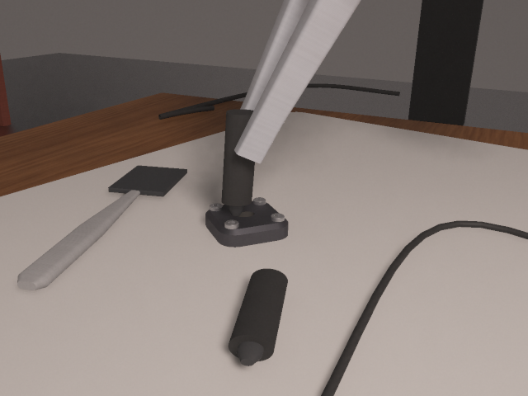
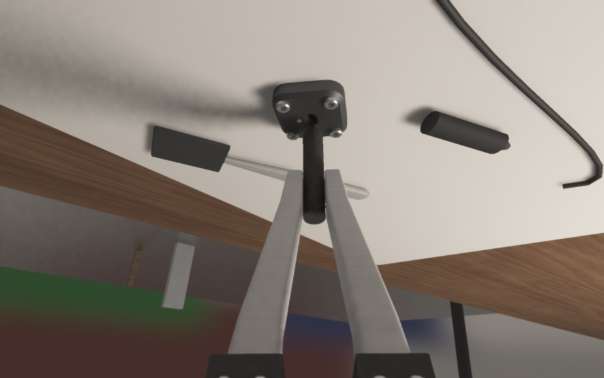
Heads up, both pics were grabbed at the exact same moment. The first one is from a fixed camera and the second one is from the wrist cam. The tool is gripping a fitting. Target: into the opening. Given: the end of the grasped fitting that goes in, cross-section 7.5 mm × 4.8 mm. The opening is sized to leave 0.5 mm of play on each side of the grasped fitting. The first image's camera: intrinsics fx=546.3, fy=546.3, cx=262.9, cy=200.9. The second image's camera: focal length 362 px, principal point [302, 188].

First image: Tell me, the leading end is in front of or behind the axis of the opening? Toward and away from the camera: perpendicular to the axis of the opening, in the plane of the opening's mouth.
In front
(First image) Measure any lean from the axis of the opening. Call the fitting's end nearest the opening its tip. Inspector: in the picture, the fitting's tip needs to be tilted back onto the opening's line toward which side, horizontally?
Right
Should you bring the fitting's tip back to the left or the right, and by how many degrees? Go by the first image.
The right, 3°
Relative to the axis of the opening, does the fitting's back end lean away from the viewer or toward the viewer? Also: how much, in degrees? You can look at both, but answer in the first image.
Toward, 3°
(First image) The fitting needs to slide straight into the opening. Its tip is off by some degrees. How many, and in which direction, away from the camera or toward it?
3 degrees, away from the camera.
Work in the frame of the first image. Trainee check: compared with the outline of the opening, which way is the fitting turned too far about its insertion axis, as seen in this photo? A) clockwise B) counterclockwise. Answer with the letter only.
A
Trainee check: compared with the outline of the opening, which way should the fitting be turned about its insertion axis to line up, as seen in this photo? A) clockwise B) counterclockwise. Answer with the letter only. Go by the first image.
B
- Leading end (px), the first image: [235, 215]
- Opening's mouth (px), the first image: [245, 214]
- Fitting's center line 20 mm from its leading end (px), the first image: [238, 173]
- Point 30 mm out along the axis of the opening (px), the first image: [245, 149]
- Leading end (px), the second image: [312, 126]
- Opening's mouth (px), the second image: [311, 119]
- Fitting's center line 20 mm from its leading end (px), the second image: [313, 162]
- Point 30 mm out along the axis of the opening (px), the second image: [308, 178]
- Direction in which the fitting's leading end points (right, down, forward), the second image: [0.00, -0.87, 0.49]
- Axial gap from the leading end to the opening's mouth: 0.3 mm
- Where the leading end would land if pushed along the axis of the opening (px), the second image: [312, 125]
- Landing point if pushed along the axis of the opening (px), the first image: [235, 215]
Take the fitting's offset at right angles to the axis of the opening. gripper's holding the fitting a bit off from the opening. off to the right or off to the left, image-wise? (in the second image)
to the right
